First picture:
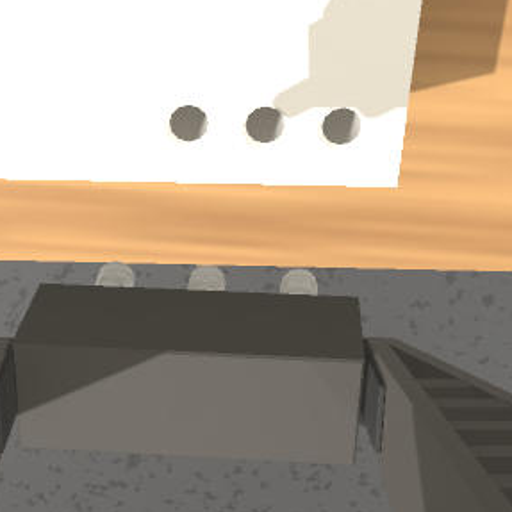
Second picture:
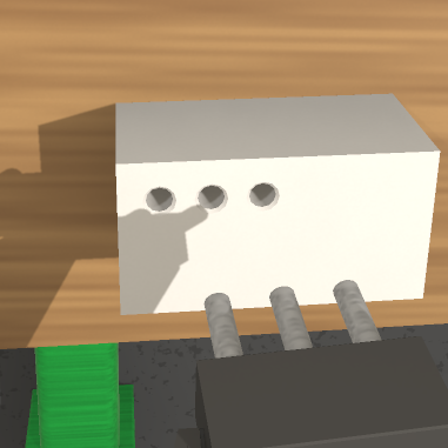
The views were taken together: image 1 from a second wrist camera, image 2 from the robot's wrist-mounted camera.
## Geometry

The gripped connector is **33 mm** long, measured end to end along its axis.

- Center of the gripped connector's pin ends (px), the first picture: x=207, y=281
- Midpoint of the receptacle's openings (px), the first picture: x=265, y=126
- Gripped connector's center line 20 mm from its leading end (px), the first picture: x=195, y=351
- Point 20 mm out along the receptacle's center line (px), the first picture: x=268, y=188
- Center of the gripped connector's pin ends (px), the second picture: x=281, y=295
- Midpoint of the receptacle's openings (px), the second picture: x=211, y=199
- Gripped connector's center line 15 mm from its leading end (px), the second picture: x=304, y=365
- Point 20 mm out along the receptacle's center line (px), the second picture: x=222, y=250
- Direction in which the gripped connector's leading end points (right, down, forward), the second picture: [-0.14, -0.46, 0.88]
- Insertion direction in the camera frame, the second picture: [-0.08, -0.32, 0.94]
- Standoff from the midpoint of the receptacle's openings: 39.4 mm
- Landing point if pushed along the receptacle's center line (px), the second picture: x=247, y=184
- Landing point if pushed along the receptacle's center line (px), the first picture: x=211, y=145
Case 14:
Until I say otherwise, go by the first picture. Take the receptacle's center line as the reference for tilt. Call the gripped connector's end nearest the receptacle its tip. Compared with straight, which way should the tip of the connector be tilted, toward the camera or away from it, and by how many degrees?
Toward the camera, 9.2°
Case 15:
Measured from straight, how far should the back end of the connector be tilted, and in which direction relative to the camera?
9.2°, away from the camera
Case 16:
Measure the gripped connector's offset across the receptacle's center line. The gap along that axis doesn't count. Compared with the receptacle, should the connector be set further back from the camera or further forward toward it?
Further forward
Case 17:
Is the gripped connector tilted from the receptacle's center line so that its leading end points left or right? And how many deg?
2.8° right
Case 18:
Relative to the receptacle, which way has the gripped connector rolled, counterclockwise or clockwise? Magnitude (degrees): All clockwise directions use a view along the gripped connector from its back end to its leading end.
0.4° counterclockwise
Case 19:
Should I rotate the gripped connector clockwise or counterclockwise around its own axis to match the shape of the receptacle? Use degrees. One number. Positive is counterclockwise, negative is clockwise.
-0.4
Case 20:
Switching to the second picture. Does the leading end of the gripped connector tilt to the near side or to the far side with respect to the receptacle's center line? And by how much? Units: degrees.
9.6° to the near side
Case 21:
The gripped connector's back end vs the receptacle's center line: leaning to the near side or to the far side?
Far side
